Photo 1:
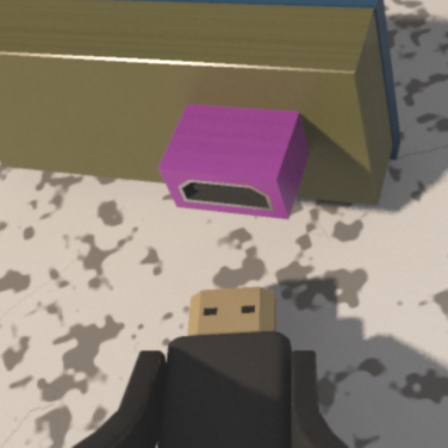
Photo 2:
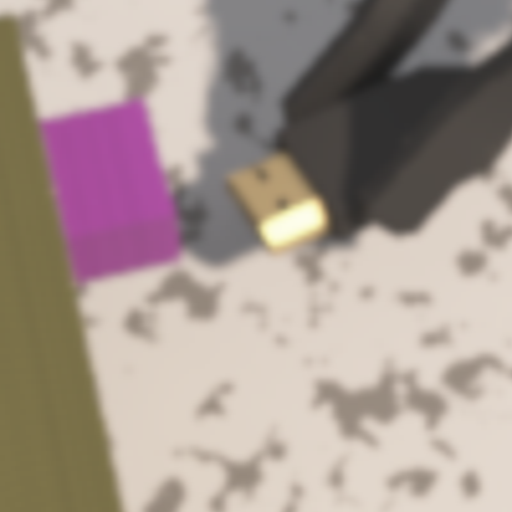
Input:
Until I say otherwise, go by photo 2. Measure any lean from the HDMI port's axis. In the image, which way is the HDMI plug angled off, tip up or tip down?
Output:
Tip down

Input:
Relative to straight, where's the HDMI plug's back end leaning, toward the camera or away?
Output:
It's leaning away from the camera.

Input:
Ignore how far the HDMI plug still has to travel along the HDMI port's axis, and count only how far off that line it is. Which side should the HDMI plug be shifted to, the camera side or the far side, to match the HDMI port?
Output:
The camera side, 12 mm.

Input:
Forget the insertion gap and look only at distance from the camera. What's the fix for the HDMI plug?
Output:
Move it toward the camera.

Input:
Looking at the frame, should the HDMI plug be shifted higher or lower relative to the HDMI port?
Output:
Higher

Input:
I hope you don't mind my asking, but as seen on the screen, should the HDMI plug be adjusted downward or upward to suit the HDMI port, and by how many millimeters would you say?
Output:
Upward, 7 mm

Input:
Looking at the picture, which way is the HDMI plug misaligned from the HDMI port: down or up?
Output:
Down
